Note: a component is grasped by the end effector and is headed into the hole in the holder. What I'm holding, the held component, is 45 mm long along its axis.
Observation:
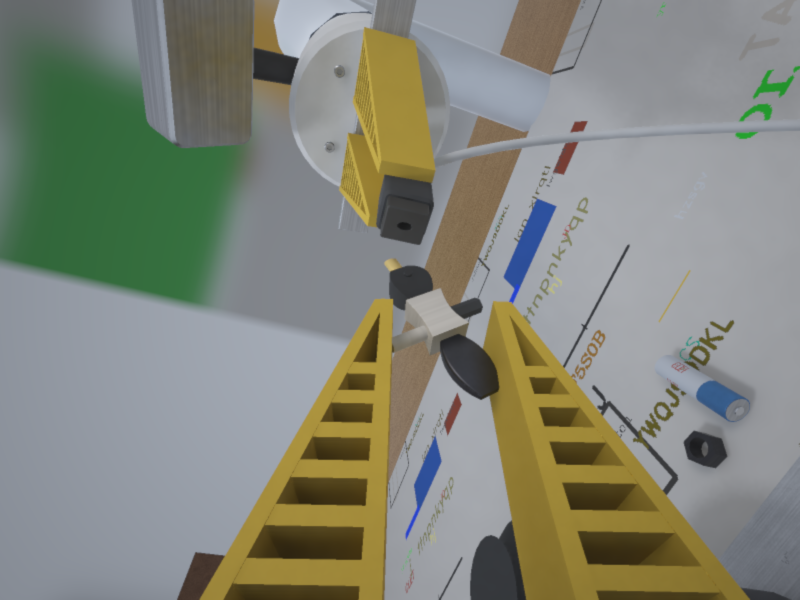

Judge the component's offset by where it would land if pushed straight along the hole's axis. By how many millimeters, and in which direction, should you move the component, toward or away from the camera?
4.3 mm toward the camera

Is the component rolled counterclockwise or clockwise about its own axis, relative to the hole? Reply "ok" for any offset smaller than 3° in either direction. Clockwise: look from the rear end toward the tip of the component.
Counterclockwise

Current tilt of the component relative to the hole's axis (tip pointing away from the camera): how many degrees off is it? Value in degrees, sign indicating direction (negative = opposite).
-7

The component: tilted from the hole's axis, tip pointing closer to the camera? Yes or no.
Yes

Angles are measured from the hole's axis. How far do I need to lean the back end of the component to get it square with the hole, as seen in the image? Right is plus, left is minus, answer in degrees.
-29°

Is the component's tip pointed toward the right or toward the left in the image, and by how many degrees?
Toward the left, 29°
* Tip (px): (390, 261)
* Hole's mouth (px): (404, 226)
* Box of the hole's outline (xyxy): [397, 222, 411, 230]
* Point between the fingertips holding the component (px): (439, 328)
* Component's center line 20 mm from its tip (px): (428, 311)
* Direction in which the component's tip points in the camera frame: [-0.47, -0.65, 0.60]
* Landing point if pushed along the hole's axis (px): (391, 239)
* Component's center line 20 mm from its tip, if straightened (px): (387, 311)
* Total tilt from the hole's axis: 29°
